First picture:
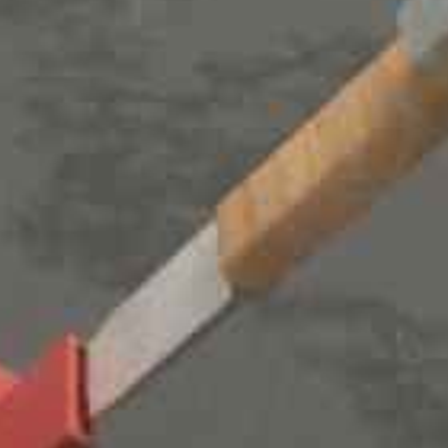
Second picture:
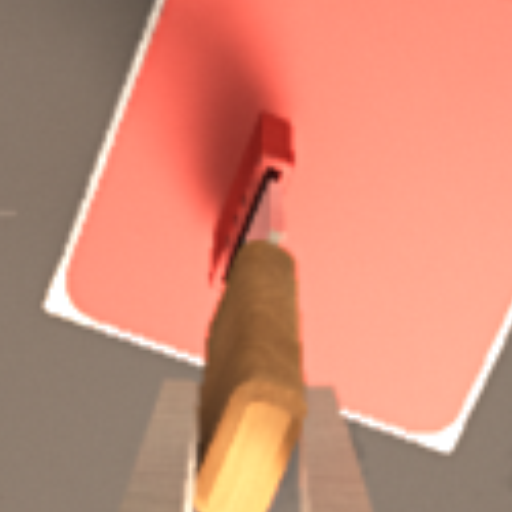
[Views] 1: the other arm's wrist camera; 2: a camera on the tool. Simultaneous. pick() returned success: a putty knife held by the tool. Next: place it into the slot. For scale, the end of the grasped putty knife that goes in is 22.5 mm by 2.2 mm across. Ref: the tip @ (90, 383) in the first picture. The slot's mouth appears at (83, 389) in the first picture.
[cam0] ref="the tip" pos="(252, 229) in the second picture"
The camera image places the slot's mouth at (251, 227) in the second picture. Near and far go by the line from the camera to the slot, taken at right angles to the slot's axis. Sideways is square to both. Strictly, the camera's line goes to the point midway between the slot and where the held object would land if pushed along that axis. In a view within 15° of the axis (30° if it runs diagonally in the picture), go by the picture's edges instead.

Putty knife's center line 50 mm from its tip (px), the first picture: (297, 199)
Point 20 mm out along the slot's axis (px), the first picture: (159, 321)
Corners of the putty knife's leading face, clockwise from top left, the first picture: (87, 346), (92, 349), (94, 421), (89, 418)
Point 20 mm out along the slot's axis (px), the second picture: (250, 262)
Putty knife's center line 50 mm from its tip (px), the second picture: (250, 329)
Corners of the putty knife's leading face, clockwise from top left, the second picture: (269, 179), (275, 182), (236, 278), (230, 276)
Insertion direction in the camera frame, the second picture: [-0.03, -0.39, 0.92]
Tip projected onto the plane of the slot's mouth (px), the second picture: (252, 226)
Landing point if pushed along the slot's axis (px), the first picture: (83, 390)
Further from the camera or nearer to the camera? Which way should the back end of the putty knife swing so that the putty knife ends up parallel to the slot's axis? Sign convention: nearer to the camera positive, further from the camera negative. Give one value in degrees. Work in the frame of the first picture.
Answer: 0.0
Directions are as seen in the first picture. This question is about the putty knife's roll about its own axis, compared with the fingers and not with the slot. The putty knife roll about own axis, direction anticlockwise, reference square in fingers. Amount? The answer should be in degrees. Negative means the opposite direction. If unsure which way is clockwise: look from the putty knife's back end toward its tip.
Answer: -20.1
